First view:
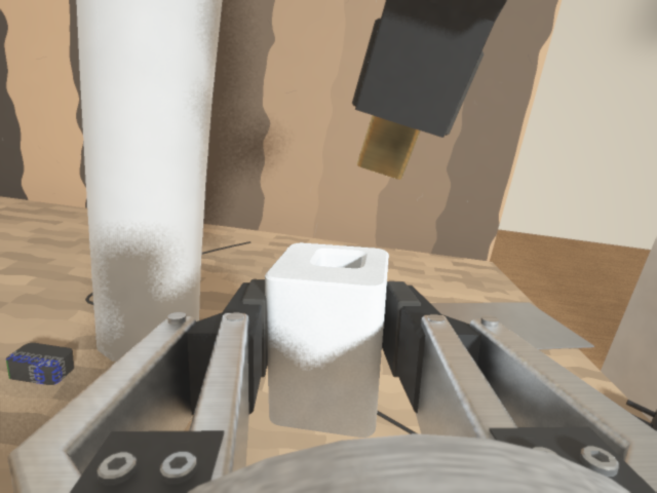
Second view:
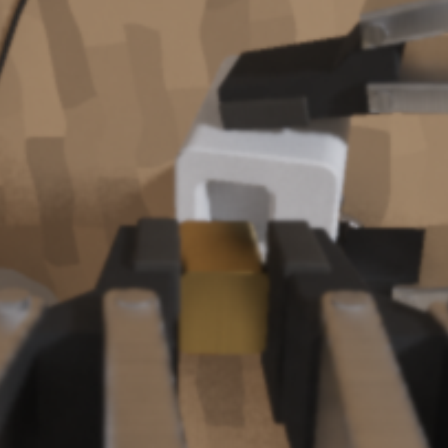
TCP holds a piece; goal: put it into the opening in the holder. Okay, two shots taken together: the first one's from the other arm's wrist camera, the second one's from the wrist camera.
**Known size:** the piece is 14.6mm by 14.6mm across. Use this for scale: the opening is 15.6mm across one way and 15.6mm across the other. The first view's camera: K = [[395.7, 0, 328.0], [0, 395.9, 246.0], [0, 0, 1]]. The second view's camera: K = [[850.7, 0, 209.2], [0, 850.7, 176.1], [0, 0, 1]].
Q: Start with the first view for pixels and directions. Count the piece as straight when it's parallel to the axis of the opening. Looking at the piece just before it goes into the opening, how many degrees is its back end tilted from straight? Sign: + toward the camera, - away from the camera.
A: +15°
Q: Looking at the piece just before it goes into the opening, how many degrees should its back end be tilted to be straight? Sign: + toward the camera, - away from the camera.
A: -15°
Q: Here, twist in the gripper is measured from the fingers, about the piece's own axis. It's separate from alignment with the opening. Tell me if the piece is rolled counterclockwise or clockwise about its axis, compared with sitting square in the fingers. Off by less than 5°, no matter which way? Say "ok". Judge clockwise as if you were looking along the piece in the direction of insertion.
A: ok
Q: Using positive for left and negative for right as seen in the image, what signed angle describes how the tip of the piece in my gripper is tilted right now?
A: 15°
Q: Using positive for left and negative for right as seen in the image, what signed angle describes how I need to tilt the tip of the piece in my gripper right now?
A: -15°
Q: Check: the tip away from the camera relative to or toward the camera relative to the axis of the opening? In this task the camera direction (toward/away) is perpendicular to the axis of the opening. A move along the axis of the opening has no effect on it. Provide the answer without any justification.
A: toward
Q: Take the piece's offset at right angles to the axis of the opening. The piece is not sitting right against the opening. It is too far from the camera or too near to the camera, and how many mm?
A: Too near to the camera, by 2.8 mm.
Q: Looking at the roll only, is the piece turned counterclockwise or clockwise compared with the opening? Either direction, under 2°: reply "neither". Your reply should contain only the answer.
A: neither
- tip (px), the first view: (380, 165)
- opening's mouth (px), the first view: (339, 257)
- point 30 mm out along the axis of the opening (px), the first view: (342, 171)
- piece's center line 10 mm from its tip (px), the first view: (391, 135)
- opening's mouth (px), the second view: (234, 216)
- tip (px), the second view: (215, 256)
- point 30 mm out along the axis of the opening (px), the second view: (208, 296)
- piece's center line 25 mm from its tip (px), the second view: (223, 310)
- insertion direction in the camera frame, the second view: [0.20, -0.50, 0.84]
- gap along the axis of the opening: 32.7 mm
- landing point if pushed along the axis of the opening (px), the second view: (244, 171)
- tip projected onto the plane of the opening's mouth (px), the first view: (374, 262)
